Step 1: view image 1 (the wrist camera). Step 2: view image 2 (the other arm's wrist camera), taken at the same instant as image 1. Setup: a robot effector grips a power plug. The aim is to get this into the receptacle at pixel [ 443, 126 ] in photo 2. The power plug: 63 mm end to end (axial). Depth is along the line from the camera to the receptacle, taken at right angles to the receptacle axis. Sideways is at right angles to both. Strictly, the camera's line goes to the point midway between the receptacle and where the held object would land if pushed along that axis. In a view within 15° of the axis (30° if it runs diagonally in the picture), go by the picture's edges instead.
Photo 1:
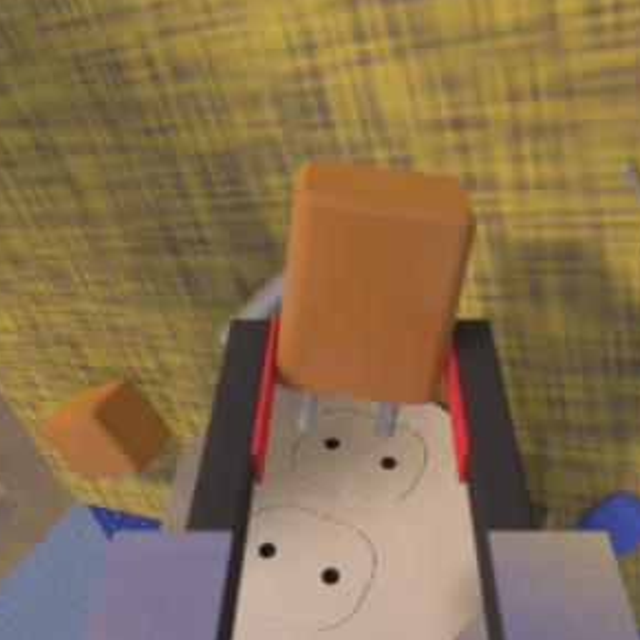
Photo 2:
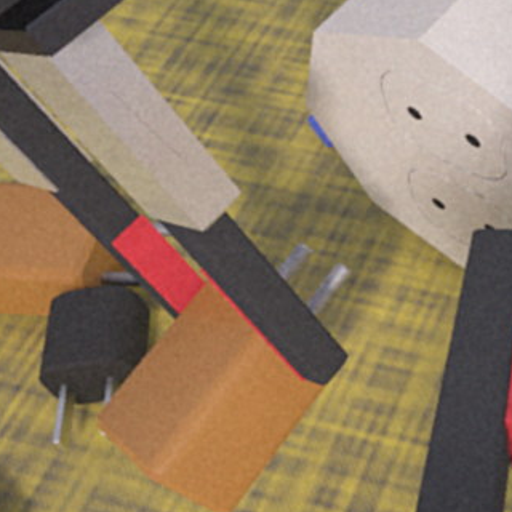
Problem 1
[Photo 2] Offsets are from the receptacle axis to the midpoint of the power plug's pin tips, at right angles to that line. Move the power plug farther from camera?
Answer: No
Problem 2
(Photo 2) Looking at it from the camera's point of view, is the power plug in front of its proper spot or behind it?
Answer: behind
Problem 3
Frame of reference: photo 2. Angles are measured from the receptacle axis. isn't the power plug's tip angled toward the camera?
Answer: yes
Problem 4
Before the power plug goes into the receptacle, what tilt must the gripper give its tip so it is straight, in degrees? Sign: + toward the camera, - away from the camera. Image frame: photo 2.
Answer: -13°
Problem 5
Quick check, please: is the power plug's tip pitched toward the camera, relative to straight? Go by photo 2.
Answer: Yes
